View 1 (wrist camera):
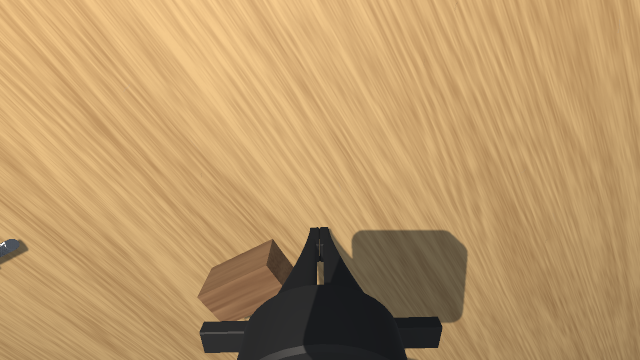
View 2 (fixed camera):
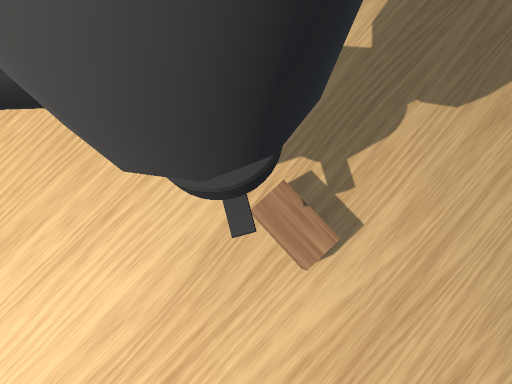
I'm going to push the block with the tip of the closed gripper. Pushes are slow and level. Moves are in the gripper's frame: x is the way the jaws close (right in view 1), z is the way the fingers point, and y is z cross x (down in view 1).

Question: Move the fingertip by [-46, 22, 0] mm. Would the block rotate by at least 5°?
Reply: Yes.

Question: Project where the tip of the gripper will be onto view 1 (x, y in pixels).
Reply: [253, 263]
